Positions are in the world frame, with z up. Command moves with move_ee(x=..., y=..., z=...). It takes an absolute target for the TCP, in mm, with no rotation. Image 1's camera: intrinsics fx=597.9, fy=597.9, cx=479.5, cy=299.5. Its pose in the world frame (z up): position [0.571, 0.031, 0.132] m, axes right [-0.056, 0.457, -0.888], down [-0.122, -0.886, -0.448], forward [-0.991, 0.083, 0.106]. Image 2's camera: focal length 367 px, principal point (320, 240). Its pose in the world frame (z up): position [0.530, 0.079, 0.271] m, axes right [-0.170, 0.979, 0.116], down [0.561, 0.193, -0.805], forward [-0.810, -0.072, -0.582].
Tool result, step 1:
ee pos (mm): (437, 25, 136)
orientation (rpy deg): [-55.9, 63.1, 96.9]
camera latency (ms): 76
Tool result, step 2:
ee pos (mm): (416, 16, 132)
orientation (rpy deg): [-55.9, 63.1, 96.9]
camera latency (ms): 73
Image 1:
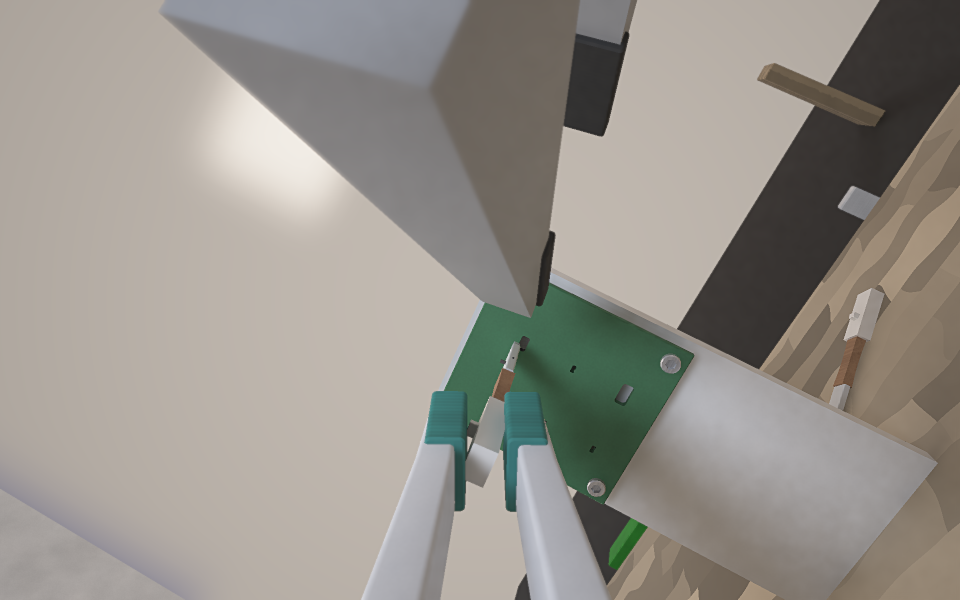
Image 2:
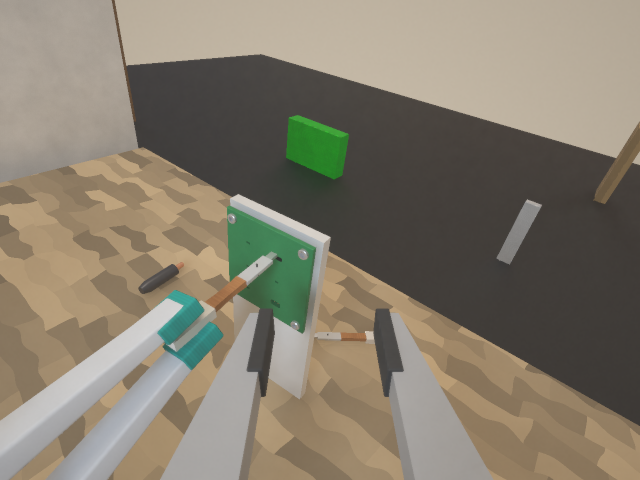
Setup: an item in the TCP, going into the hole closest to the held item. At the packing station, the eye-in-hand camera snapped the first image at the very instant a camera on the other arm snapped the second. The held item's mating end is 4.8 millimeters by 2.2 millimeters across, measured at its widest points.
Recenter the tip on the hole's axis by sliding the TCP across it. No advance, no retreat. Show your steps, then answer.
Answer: Now at (416, 16, 132)
Move by (1, 3, -2)
x: 416 + 1 = 417
y: 16 + 3 = 19
z: 132 - 2 = 130
Final answer: move_ee(x=417, y=19, z=130)

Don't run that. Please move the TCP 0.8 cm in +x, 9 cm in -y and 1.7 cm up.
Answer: move_ee(x=424, y=-74, z=149)
